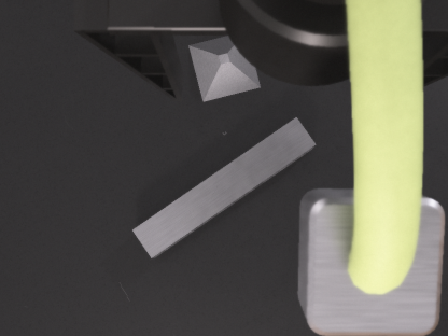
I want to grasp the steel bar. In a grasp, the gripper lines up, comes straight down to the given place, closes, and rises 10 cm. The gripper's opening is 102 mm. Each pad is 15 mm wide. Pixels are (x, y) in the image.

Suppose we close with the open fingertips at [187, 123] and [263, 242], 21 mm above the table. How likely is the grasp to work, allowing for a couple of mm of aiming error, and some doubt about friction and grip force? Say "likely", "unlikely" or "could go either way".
could go either way
